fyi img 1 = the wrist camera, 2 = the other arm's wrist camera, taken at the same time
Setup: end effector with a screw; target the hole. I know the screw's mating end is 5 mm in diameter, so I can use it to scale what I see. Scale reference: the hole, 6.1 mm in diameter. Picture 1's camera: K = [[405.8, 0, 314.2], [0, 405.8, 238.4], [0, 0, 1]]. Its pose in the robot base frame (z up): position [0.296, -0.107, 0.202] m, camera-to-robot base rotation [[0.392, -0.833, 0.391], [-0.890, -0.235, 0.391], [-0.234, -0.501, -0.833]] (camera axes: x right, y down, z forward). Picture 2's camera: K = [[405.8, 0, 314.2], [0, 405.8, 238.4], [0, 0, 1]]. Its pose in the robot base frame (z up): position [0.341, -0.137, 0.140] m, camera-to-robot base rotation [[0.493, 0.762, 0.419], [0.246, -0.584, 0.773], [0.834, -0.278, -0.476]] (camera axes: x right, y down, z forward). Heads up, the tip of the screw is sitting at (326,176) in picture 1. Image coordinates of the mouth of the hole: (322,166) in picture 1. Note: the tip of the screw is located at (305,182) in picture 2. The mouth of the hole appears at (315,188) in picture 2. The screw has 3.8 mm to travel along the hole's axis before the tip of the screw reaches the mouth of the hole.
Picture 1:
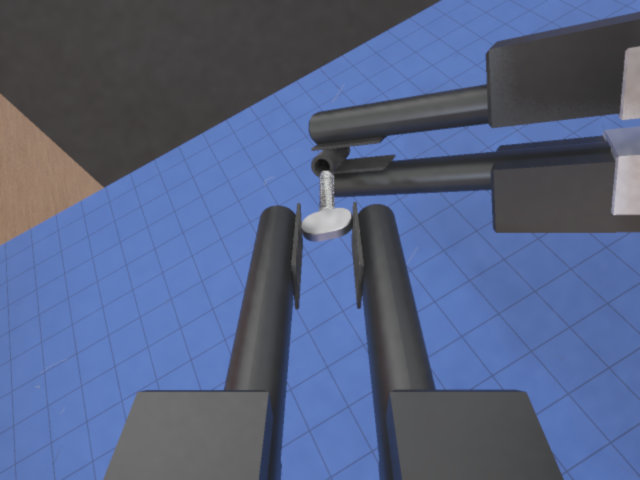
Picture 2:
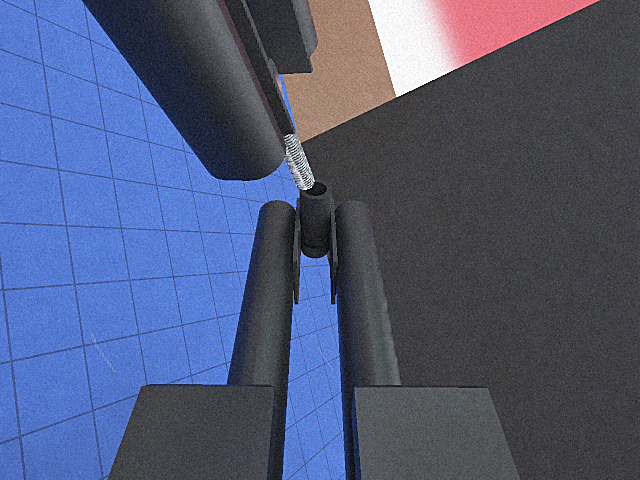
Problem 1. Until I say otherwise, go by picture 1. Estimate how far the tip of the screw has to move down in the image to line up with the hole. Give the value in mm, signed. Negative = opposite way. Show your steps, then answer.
Tip at (326,176), hole at (322,166)
Gap along the axis ≈ 3.8 mm
Pushed straight in, it lands at (329,173)
Its miss has a component of 5.3 px down in the image
Scale that way ≈ 2.66 px/mm
Offset = 5.3 / 2.66 = 2.0 mm
So: -2.0
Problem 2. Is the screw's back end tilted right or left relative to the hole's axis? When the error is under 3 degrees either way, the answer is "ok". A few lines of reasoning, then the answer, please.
Tip at (326,176)
30 mm back along its center line: (327,227)
If it were straight, that would be at (294,210)
The difference has a component of 30.7 px right
At about 3.24 px/mm, that's 30.7 / 3.24 = 9.5 mm
Its back end leans asin(9.5 / 30) = 18° that way, so its tip points left
So: Right
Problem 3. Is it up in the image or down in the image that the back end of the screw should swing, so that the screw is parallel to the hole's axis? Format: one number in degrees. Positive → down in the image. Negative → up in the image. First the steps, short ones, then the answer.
Tip at (326,176)
30 mm back along its center line: (327,227)
If it were straight, that would be at (294,210)
The difference has a component of 15.4 px down in the image
At about 3.06 px/mm, that's 15.4 / 3.06 = 5.0 mm
Its back end leans asin(5.0 / 30) = 10° that way, so its tip points up in the image
So: -10
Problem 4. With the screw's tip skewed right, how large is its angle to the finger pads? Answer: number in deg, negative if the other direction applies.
0
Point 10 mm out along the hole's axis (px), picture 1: (312,175)
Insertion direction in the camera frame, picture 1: [0.34, -0.45, 0.82]
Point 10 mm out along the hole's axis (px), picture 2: (315,156)
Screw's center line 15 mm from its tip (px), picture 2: (288,142)
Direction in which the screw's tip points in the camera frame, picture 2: [0.23, 0.47, 0.85]
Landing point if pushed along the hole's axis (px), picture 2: (305,194)
